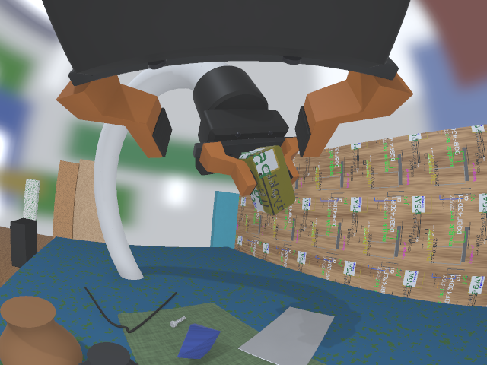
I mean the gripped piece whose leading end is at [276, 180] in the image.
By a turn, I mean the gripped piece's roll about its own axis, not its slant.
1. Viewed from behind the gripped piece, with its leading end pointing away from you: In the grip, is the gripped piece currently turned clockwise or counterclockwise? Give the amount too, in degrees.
15° clockwise
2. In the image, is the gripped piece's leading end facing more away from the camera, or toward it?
Toward
